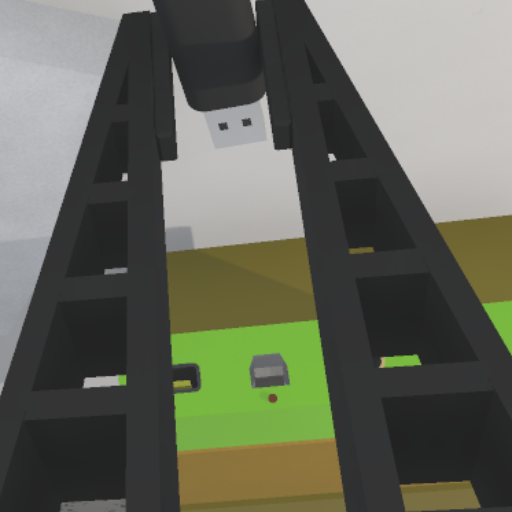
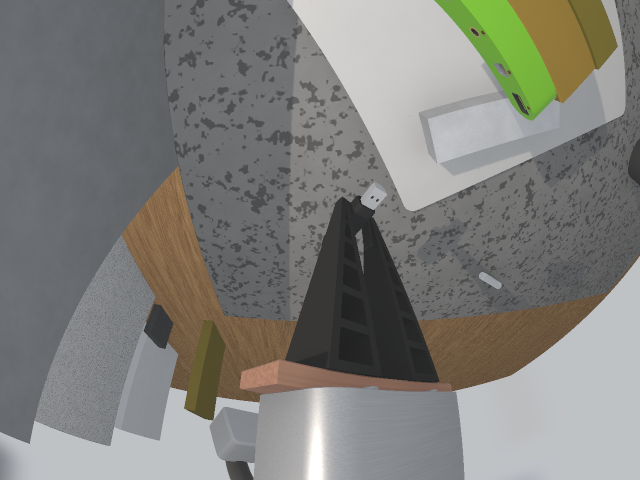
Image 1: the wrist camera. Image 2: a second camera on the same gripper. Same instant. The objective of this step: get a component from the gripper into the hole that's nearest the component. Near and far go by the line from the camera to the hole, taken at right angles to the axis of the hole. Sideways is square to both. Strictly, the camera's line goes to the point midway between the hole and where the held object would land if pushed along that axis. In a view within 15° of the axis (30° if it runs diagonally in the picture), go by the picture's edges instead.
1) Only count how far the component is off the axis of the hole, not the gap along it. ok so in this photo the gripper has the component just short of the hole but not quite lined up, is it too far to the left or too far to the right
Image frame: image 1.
too far to the left

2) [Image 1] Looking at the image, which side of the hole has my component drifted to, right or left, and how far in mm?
Left, 2 mm

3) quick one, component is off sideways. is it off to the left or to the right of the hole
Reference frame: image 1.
to the left

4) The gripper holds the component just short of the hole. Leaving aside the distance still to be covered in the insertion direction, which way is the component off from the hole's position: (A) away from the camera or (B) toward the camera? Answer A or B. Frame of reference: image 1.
A

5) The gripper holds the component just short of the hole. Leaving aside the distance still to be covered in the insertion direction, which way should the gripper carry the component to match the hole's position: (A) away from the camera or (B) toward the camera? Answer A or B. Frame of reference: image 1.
B

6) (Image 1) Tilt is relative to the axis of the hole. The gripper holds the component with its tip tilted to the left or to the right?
The tip is tilted to the right.

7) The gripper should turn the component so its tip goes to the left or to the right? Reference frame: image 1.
So the tip goes to the left.

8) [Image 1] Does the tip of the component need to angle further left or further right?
Further left
